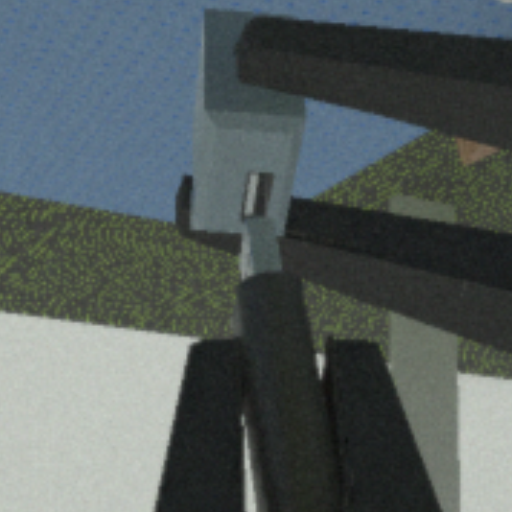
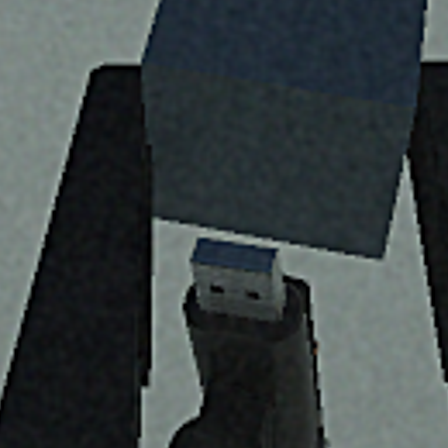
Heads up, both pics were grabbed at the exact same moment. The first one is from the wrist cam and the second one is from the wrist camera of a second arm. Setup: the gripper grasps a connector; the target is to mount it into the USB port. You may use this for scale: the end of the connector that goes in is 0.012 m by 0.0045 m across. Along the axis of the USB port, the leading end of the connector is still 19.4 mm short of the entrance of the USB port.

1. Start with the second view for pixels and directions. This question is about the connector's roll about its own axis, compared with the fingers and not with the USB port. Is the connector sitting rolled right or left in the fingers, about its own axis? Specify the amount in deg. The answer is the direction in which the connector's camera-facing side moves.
3 deg right
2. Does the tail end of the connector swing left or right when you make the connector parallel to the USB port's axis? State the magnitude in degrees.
7 deg left
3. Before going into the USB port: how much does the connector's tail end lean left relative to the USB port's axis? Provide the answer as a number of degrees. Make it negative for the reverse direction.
-7
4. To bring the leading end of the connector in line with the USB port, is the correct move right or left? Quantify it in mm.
8.3 mm right
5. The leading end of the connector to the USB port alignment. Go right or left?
right
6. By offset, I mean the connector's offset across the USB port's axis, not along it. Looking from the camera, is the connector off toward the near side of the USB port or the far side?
Far side
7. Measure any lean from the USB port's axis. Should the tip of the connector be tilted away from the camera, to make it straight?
No
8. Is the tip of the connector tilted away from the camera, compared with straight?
Yes
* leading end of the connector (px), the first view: [256, 239]
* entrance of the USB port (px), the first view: [256, 198]
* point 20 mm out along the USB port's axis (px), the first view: [261, 279]
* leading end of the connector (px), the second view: [234, 254]
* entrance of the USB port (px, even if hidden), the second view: [299, 206]
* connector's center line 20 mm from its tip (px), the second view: [248, 334]
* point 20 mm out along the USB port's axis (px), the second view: [292, 280]
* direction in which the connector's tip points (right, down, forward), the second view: [-0.12, -0.77, -0.62]
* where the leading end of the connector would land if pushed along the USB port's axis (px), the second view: [235, 181]
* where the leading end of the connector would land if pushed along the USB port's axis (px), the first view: [252, 161]
